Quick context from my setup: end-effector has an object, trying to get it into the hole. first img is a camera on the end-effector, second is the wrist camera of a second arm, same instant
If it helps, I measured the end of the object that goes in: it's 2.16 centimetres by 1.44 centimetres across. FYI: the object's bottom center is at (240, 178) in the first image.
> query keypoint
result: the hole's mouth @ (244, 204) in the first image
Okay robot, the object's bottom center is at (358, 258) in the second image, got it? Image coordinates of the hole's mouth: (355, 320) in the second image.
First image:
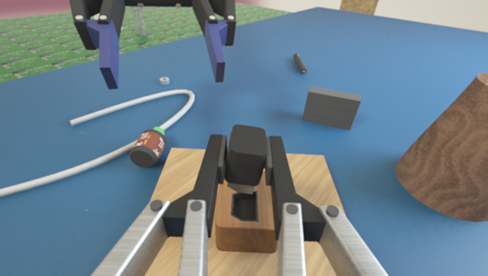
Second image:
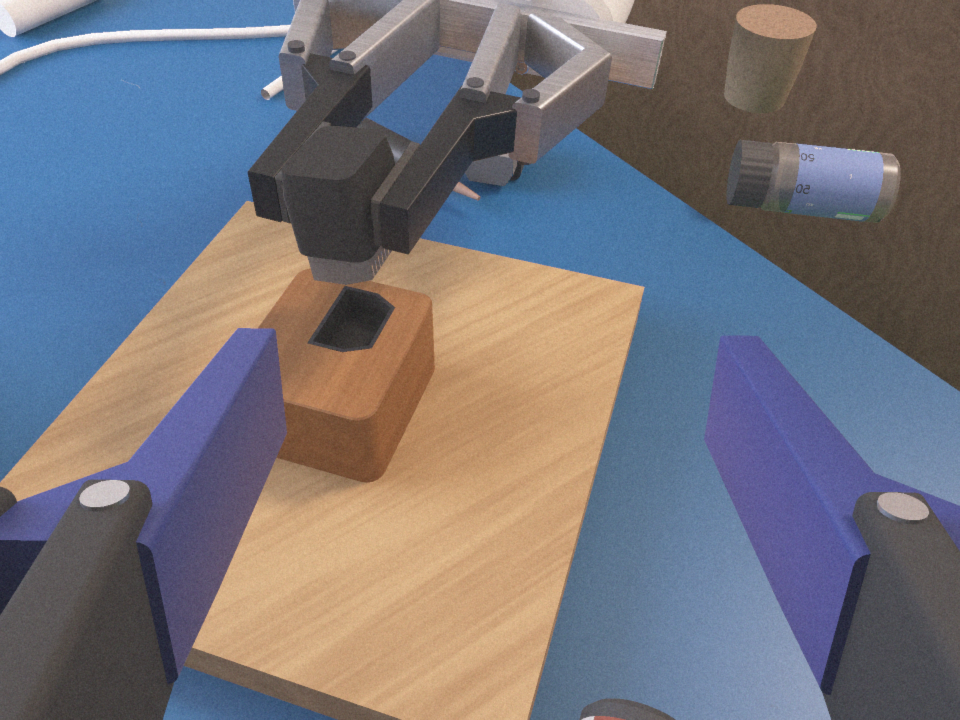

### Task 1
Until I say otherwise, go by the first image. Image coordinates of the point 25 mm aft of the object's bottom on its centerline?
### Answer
(247, 146)
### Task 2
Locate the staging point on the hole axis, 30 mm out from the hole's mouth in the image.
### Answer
(247, 171)
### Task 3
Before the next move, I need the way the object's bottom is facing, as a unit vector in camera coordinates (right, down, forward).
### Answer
[-0.16, 0.76, 0.63]
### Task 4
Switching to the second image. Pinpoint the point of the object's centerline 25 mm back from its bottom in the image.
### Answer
(338, 170)
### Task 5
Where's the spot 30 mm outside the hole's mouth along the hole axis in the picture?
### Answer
(343, 233)
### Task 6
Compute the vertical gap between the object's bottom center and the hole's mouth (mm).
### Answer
23.4 mm
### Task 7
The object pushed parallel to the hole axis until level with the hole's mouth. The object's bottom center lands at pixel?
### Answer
(367, 325)
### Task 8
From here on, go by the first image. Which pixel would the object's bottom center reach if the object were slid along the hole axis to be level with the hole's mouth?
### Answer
(238, 203)
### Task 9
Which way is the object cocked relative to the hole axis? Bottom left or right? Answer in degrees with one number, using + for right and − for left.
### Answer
-7
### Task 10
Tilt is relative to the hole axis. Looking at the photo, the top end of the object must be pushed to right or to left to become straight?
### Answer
left
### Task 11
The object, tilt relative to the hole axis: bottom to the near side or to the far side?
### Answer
far side
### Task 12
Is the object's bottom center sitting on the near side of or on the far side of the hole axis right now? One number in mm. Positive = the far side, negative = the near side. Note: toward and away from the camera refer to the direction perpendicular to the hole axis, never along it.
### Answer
0.6
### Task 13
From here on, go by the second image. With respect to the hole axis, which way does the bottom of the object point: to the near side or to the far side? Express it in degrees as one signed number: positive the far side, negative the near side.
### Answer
-5
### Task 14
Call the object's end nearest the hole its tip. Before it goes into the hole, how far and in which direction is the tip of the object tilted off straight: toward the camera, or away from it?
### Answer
5° toward the camera
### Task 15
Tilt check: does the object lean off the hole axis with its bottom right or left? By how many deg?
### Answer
right, 5 degrees
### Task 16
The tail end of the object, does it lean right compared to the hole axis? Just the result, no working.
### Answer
no
